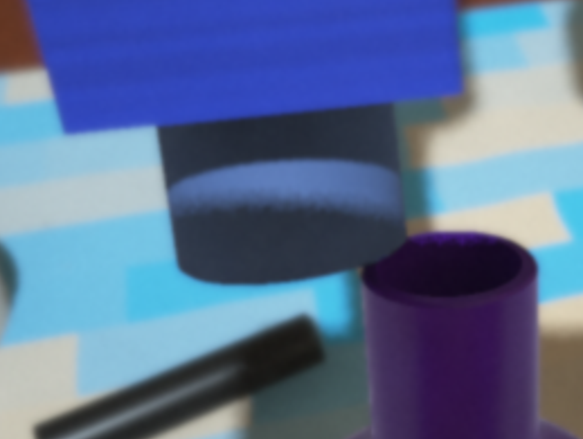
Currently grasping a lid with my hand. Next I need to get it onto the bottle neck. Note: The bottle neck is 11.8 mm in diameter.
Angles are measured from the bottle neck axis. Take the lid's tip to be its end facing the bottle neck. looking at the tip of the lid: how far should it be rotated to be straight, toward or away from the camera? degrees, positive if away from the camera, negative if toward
+8°
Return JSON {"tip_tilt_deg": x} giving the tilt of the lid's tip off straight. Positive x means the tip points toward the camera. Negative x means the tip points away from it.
{"tip_tilt_deg": 8}
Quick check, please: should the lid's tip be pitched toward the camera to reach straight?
No
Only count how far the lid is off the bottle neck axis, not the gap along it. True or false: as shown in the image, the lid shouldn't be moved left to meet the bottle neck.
True
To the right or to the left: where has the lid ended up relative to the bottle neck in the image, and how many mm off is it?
To the left, 10.1 mm
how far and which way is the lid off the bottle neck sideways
10.1 mm left
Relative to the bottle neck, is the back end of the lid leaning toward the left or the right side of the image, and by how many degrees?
Toward the left side, 2 degrees
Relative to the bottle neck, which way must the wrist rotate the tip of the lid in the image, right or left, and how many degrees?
Left, 2 degrees
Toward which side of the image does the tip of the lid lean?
Right
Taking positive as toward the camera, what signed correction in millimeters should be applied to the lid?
+1.3 mm
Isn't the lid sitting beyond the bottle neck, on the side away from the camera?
Yes
